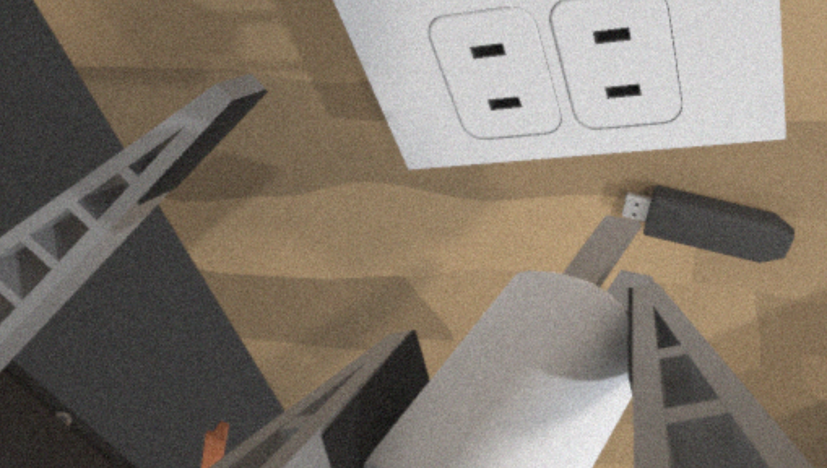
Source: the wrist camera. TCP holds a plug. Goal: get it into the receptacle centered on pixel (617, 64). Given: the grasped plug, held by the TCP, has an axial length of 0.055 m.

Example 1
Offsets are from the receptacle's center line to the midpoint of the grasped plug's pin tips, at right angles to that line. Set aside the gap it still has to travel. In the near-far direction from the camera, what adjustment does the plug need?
Move it nearer the camera.
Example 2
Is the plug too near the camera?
No
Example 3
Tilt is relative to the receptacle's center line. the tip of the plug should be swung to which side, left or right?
left
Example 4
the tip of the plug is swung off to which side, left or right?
right
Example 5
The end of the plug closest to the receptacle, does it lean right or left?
It leans right.
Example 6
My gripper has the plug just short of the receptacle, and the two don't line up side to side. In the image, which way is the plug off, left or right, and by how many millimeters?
Right, 11 mm
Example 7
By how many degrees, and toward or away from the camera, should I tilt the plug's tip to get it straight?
9 degrees, away from the camera.
